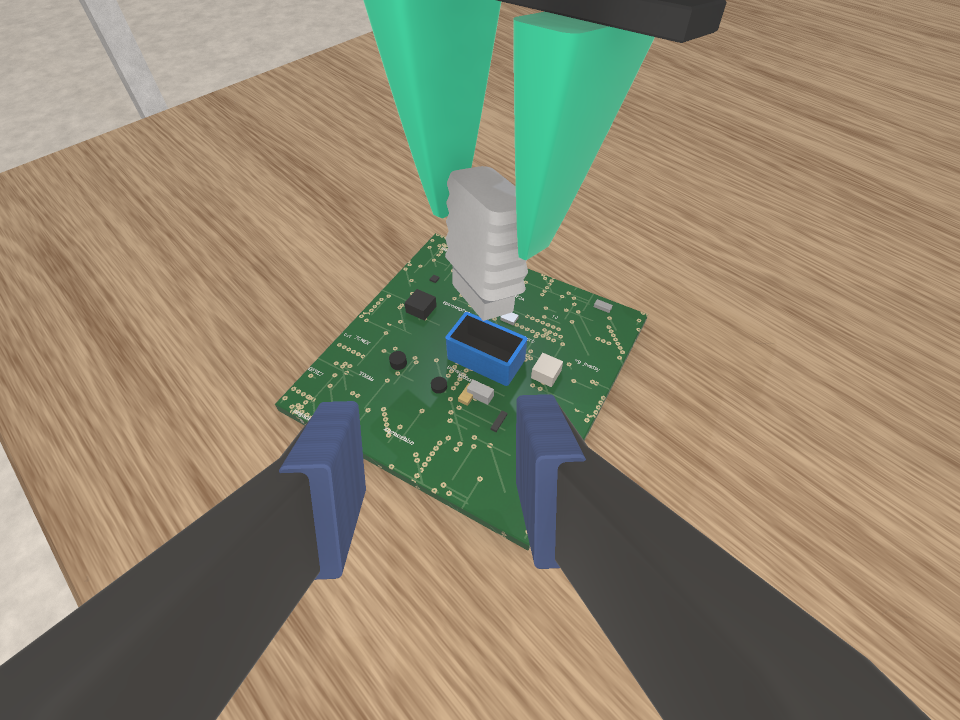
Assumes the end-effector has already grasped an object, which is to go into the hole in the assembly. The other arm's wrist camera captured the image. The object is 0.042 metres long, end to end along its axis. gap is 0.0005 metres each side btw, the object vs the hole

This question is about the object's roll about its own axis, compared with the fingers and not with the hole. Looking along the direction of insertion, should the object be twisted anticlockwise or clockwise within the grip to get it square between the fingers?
anticlockwise
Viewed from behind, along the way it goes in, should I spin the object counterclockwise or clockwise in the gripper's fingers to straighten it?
counterclockwise
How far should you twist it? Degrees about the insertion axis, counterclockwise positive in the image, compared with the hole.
+32
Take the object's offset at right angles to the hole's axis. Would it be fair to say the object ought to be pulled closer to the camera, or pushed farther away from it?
pulled
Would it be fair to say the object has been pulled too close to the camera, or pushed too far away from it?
pushed
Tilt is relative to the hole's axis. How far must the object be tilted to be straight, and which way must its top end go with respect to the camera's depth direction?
10 degrees, top end toward the camera
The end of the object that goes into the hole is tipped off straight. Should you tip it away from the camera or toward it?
away
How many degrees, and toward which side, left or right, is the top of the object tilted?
4 degrees, right
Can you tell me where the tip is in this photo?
[481, 298]
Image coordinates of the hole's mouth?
[486, 337]
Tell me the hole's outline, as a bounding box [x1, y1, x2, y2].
[449, 314, 523, 362]
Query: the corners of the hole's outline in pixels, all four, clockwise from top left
[467, 314], [523, 338], [507, 362], [449, 337]
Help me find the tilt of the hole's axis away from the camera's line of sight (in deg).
39°
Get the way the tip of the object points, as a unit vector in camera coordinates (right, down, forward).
[-0.06, 0.73, 0.68]
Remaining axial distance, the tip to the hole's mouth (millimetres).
18 mm
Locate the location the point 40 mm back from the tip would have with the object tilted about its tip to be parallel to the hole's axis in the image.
[481, 205]
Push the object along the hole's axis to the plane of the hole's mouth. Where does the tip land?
[481, 330]
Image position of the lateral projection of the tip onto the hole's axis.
[486, 306]
